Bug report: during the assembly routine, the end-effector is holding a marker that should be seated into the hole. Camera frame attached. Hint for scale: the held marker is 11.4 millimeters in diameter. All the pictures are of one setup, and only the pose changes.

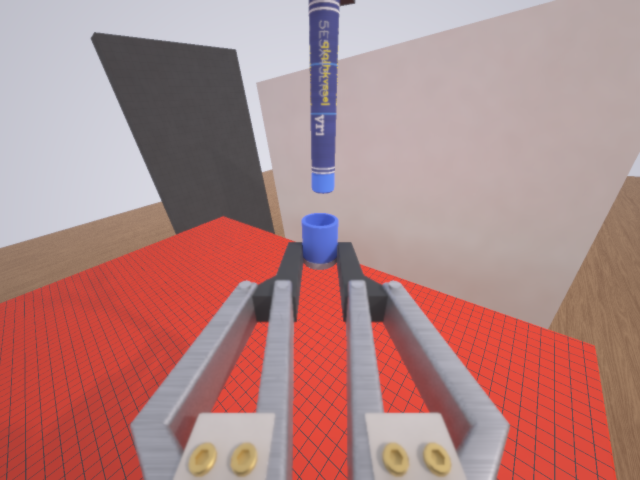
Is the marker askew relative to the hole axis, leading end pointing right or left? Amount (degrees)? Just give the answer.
0°
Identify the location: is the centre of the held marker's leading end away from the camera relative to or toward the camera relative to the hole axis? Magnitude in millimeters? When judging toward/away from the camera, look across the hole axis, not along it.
Away, 0.7 mm
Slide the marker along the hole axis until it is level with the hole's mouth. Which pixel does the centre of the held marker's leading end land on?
[322, 219]

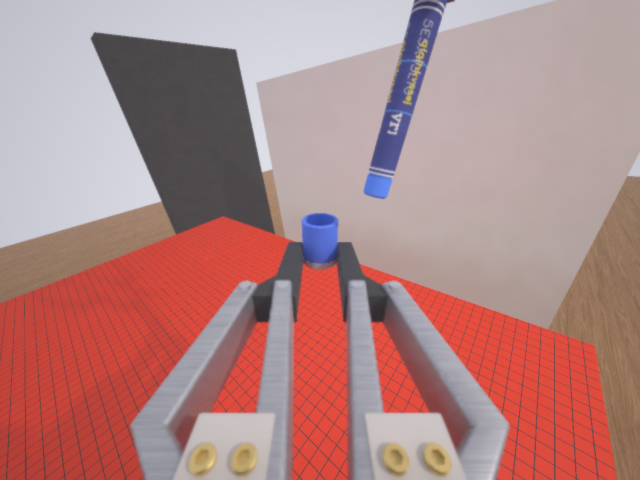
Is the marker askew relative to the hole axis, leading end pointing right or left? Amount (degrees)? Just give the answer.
Left, 11°
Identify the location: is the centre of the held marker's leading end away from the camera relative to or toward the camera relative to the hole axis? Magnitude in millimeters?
Toward, 7.2 mm
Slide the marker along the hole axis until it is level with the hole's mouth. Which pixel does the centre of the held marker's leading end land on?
[370, 227]

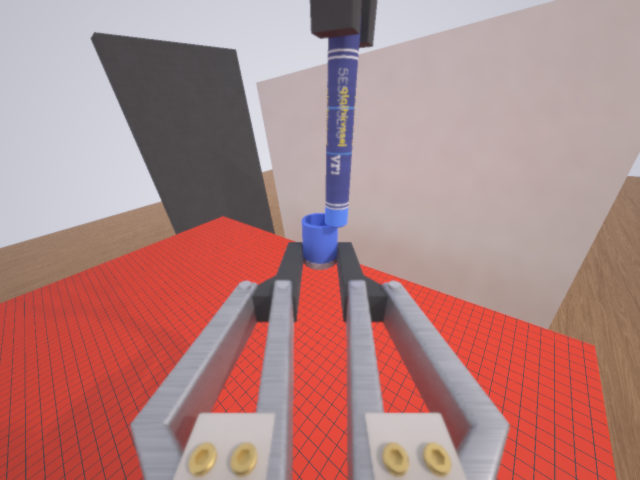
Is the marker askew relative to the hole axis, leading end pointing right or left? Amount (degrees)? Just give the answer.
0°
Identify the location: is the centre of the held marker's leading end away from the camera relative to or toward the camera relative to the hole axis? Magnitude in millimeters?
Toward, 6.7 mm
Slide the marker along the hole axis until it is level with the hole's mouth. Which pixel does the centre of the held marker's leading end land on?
[336, 225]

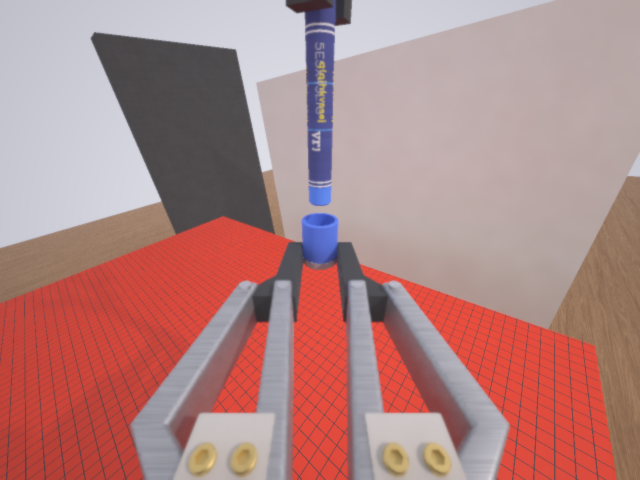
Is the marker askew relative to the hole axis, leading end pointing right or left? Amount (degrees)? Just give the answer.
0°
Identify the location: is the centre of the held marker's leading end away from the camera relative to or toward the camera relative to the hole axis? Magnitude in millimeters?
0.0 mm
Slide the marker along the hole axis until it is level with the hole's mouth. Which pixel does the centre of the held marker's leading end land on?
[320, 219]

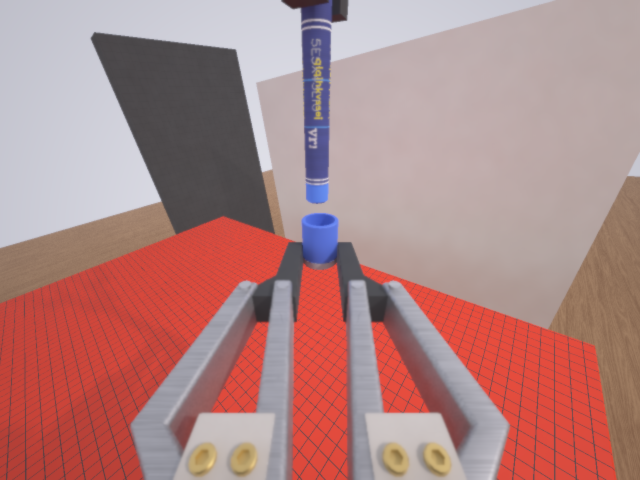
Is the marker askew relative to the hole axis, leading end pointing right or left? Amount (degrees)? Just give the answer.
0°
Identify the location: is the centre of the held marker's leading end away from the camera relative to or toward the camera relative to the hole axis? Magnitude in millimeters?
Away, 0.6 mm
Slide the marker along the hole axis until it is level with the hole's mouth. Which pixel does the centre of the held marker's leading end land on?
[317, 219]

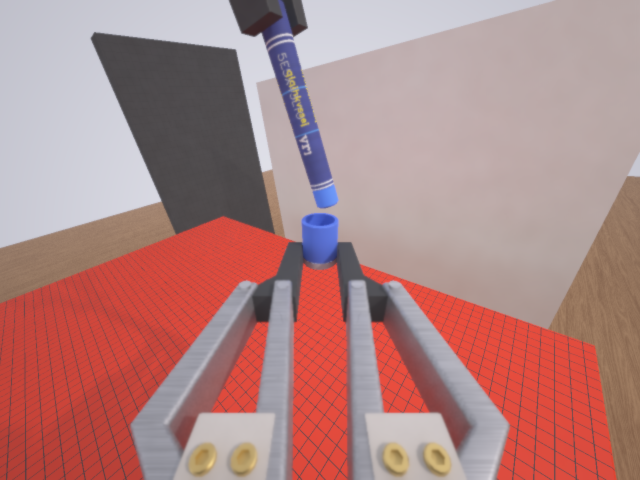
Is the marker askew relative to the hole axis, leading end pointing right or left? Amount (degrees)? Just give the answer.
Right, 17°
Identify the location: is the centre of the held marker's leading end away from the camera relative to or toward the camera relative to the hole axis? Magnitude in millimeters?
Toward, 2.4 mm
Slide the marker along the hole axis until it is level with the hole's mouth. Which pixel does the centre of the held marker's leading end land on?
[327, 221]
